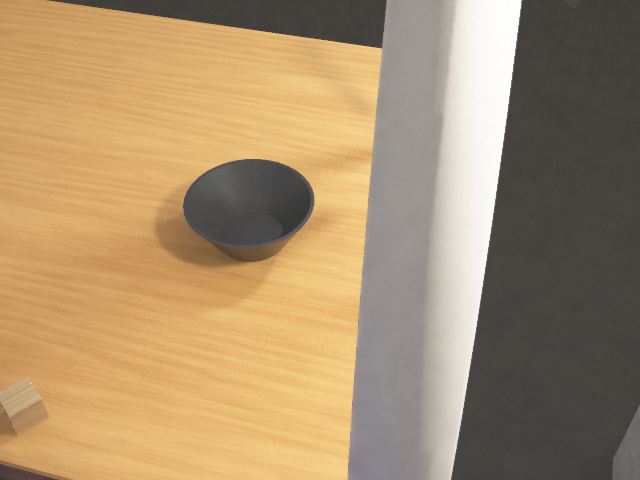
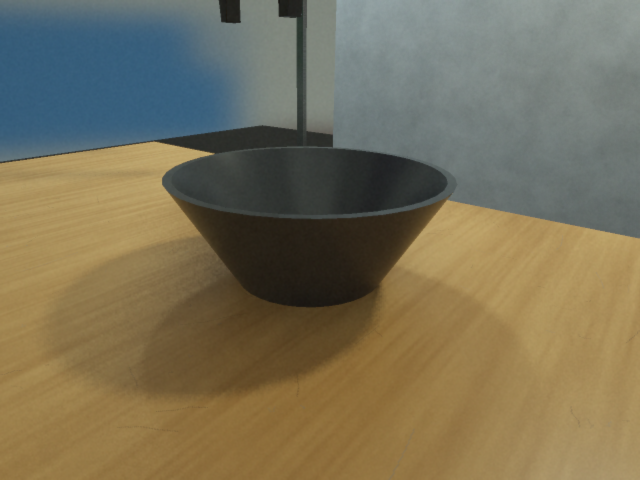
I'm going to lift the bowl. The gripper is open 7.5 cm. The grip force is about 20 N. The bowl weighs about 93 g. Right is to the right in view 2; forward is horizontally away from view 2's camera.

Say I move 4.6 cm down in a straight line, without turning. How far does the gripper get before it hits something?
All the way
